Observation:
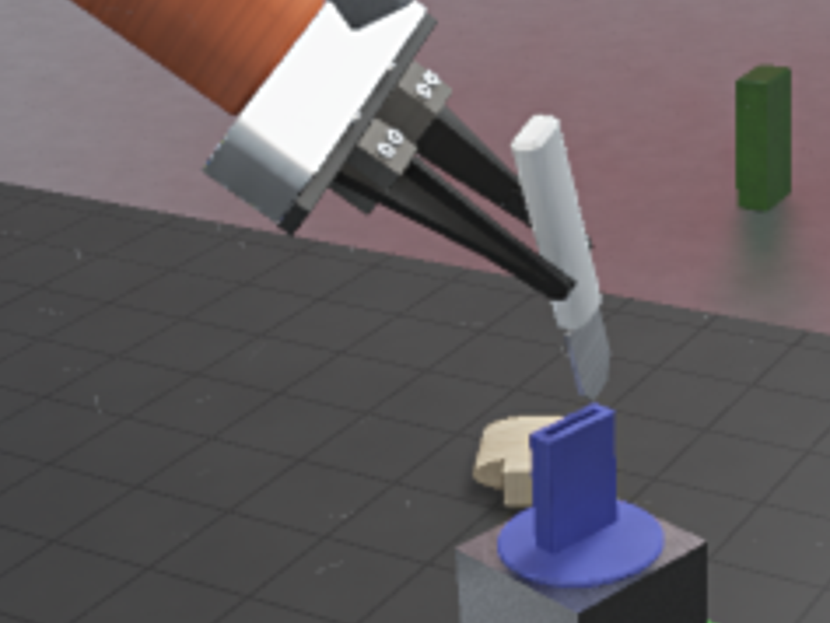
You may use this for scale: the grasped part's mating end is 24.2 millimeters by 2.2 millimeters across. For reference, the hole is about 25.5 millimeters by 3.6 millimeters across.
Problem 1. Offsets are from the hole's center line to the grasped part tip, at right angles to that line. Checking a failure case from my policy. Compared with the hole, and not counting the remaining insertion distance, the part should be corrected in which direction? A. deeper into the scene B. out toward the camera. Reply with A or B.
B

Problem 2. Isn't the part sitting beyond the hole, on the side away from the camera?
Yes

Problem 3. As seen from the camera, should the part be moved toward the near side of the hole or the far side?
near

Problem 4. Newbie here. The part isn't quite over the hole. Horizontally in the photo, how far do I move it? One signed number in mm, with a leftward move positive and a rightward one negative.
+10.3 mm

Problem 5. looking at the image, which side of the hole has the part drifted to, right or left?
right

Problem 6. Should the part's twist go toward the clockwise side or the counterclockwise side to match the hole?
clockwise

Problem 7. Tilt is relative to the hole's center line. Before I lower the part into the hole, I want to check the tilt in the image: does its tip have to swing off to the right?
No

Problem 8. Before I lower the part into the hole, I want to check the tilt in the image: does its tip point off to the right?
Yes

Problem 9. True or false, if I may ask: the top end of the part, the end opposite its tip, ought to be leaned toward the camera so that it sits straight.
False

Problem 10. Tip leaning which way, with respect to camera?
Away from the camera.
